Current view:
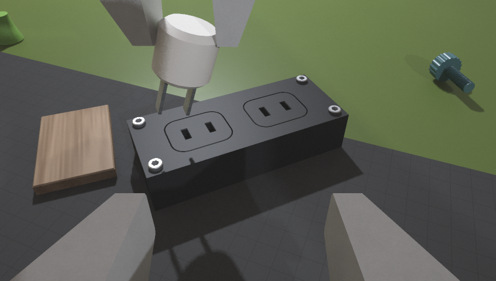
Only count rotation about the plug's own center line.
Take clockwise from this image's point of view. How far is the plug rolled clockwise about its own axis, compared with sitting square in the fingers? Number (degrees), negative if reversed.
-25
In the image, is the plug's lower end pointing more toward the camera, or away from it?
away
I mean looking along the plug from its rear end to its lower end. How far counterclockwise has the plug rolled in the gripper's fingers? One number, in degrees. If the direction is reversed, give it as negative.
+25
